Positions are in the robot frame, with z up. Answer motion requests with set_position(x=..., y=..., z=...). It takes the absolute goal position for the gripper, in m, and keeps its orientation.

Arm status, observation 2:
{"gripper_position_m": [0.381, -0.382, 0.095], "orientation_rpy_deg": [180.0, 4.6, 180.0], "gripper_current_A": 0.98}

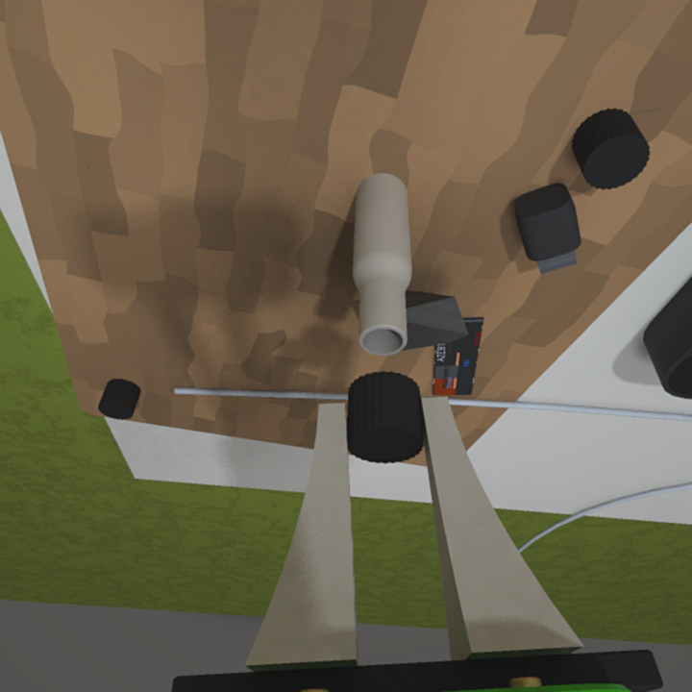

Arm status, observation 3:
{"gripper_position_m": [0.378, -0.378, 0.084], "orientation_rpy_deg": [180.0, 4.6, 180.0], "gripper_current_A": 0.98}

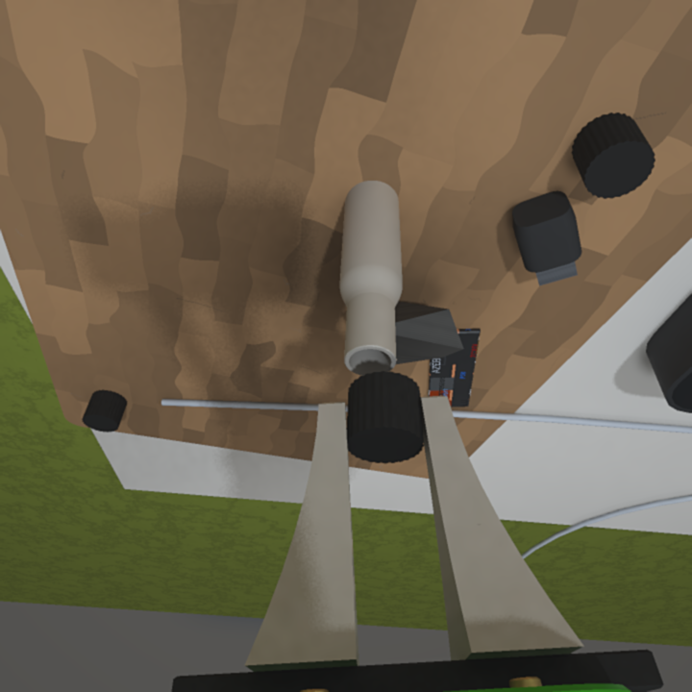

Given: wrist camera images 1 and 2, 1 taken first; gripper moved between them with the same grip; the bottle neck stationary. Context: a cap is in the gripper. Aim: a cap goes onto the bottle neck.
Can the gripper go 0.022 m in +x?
set_position(x=0.400, y=-0.378, z=0.084)

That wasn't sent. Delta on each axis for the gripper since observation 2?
[-0.003, 0.004, -0.011]
